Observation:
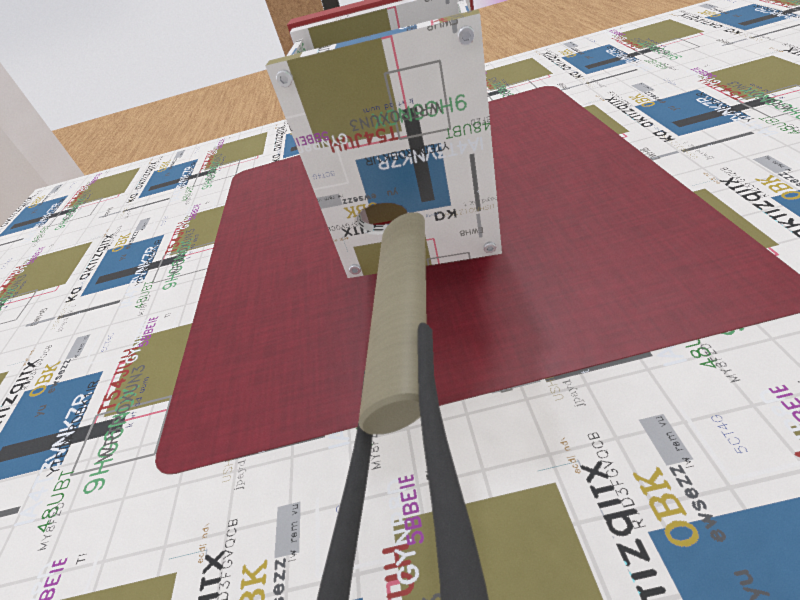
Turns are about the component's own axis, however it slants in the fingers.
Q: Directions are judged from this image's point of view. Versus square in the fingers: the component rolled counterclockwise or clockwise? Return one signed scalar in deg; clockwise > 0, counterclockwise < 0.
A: 8
